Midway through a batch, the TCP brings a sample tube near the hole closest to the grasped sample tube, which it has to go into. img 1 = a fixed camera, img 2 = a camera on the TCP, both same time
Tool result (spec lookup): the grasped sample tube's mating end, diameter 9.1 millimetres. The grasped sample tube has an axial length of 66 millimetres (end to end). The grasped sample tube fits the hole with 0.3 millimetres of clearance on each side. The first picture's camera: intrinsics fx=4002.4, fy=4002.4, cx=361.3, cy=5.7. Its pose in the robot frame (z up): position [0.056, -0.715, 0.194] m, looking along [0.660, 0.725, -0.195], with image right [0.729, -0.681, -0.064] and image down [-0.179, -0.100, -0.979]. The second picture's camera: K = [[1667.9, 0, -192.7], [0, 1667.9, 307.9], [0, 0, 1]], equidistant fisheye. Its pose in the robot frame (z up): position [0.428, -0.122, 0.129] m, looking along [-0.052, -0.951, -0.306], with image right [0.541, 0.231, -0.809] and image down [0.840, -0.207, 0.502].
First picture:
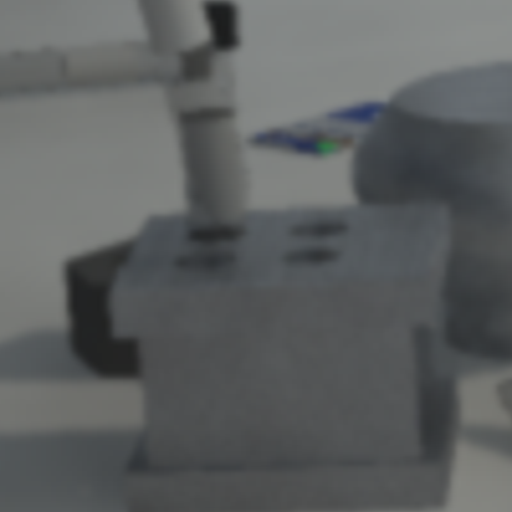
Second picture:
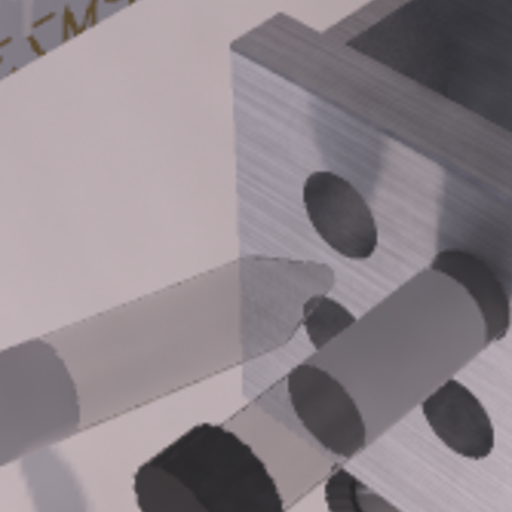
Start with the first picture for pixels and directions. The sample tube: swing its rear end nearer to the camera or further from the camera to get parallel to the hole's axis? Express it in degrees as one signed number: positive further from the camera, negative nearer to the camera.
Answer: 5
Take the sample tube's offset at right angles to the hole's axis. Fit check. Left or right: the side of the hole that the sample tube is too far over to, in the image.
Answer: Right
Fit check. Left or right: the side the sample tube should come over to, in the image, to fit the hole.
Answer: Left
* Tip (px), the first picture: (235, 237)
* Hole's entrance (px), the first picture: (205, 260)
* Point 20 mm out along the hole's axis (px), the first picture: (196, 134)
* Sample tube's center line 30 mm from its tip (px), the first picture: (185, 57)
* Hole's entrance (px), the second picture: (339, 215)
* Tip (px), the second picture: (327, 275)
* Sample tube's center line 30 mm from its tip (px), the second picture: (72, 379)
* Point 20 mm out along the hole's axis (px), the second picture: (191, 322)
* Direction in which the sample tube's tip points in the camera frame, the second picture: [0.89, -0.31, 0.34]
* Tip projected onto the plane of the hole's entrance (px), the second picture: (349, 258)
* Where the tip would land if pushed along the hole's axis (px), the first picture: (236, 257)
